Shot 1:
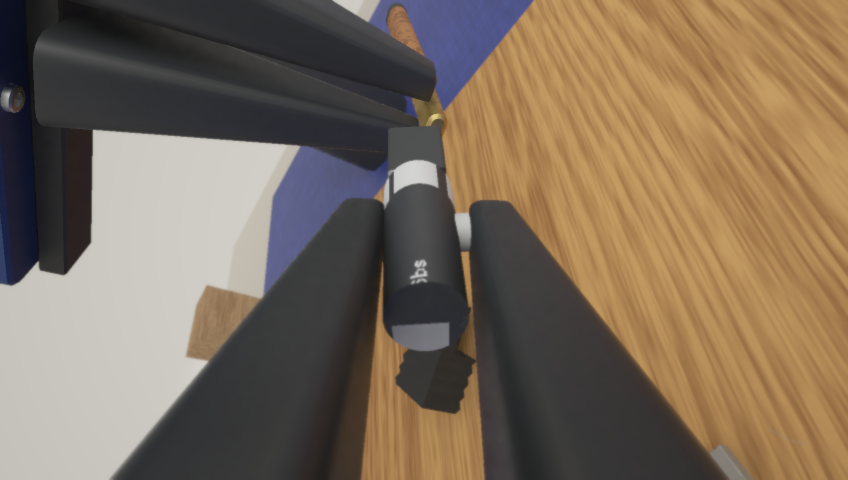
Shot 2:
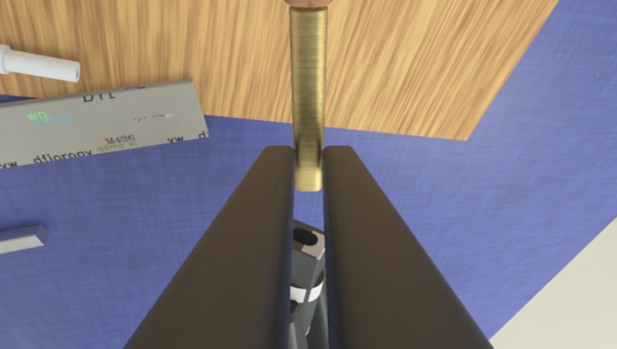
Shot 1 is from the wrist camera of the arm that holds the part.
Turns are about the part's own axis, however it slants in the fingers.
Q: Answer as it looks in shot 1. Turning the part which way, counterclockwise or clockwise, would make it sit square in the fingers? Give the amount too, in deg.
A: 2° clockwise
